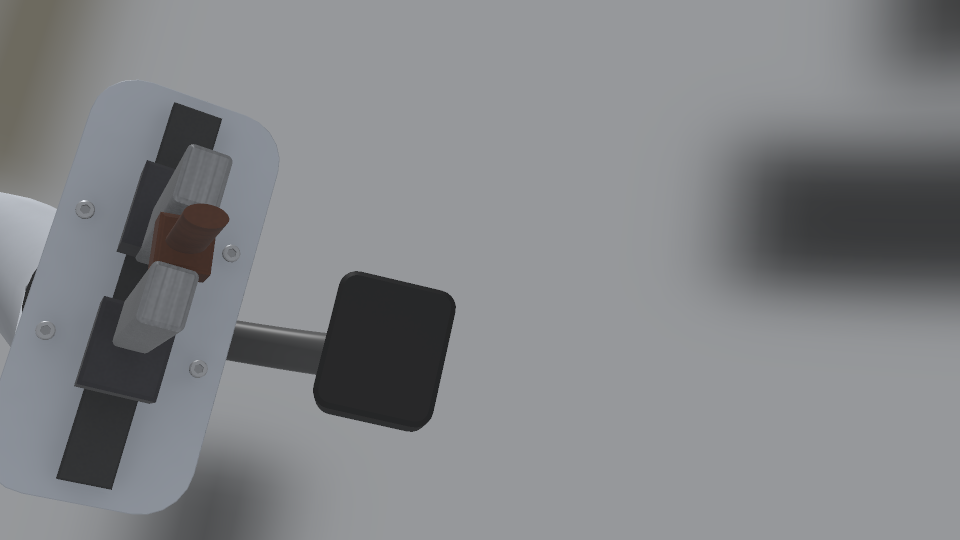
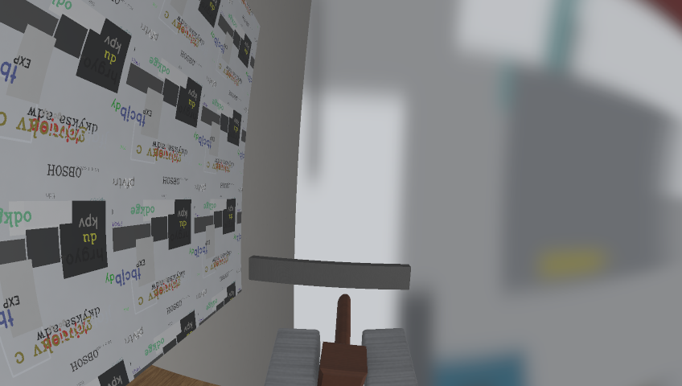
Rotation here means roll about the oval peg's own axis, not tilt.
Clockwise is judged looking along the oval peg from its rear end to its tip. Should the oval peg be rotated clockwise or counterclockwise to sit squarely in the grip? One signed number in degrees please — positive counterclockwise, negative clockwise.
8
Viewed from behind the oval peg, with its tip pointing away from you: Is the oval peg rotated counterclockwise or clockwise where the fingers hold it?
clockwise
